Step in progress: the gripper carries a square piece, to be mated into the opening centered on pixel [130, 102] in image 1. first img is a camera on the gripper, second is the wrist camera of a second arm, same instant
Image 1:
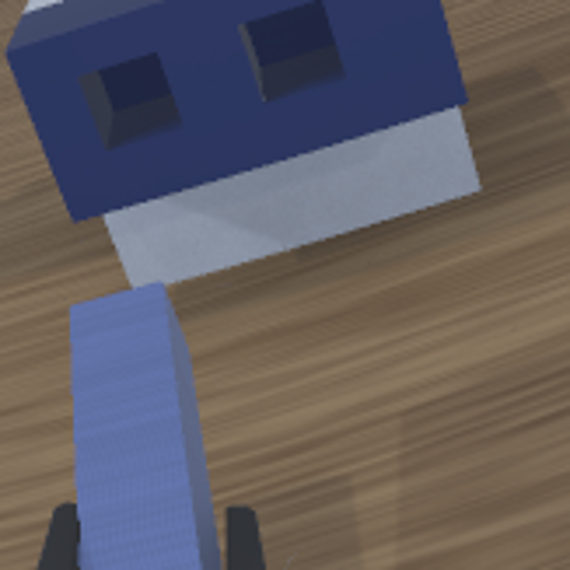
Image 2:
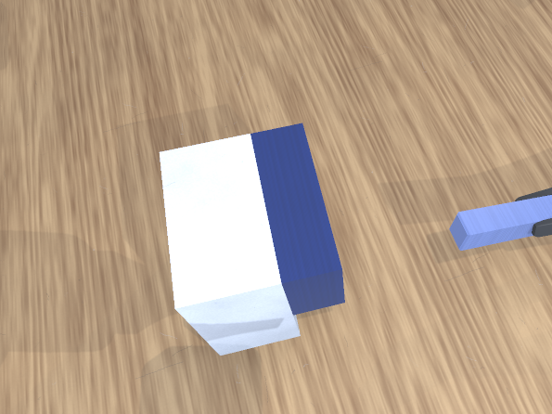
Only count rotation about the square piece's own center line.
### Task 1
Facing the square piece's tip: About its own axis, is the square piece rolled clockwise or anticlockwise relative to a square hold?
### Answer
clockwise
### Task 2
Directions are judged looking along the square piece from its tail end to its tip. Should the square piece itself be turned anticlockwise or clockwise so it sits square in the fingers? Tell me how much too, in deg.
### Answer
clockwise, 16 degrees
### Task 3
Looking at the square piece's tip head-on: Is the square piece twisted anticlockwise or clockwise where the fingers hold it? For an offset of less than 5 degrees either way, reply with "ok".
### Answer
clockwise
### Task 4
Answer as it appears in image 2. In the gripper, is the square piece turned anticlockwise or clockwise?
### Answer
clockwise
